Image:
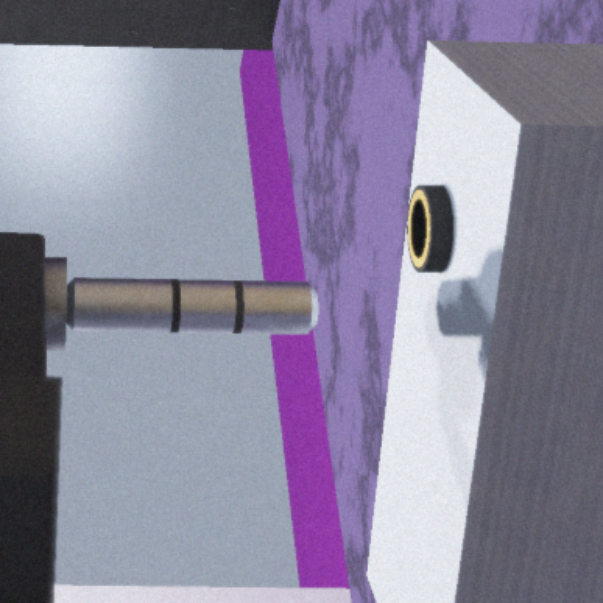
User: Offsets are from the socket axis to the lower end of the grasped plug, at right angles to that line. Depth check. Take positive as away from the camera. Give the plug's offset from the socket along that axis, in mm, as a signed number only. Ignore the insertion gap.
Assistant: +7
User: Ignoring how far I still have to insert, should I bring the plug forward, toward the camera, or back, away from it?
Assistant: I should bring it forward.
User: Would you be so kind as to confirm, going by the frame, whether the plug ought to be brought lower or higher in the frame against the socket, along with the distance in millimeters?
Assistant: Higher, 10 mm
